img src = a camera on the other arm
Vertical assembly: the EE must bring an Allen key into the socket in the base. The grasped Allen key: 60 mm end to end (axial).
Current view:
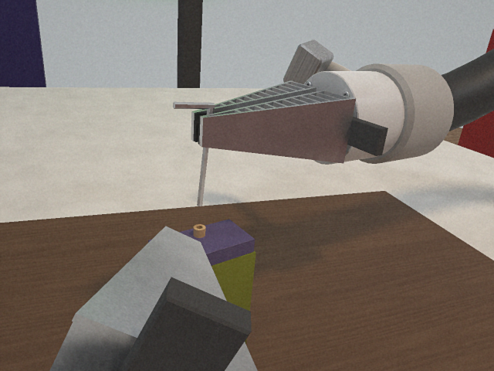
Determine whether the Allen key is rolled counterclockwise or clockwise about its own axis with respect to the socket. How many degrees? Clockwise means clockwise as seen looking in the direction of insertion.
Unclear from this view: somewhere between 28° clockwise and 48° counterclockwise. I'd look again from closer, or from another side.
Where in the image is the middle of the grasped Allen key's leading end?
(199, 205)
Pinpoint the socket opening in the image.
(199, 227)
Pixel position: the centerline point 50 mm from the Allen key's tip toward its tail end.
(208, 121)
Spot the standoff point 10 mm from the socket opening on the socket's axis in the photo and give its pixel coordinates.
(200, 212)
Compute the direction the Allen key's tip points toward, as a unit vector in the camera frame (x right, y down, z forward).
[-0.14, 0.91, 0.38]
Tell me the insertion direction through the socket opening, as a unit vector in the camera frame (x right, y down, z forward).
[-0.08, 0.92, 0.39]
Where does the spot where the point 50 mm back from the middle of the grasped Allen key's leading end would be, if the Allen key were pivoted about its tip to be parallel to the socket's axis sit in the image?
(202, 121)
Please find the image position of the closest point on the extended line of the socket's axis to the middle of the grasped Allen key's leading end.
(200, 205)
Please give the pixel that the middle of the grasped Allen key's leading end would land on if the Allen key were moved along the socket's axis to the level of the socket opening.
(198, 227)
